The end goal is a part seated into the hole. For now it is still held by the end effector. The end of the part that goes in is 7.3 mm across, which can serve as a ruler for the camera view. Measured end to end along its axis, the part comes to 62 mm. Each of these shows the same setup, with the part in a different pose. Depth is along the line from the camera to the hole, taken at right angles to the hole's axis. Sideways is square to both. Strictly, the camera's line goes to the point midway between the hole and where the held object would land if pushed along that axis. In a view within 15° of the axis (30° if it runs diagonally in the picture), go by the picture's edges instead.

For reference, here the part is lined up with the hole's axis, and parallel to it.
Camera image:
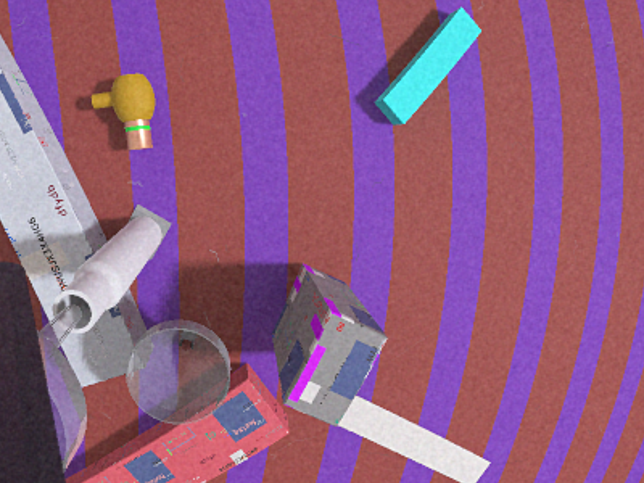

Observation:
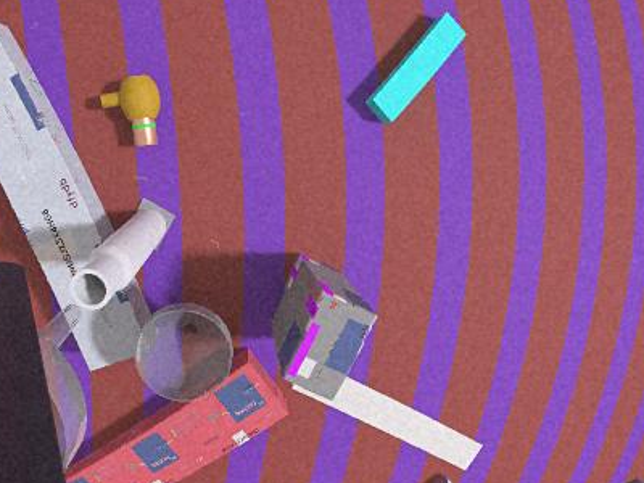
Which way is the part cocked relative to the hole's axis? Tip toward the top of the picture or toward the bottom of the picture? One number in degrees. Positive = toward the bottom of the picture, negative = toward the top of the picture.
0
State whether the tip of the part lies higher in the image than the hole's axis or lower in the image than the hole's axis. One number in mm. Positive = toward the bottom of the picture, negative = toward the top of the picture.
1.6
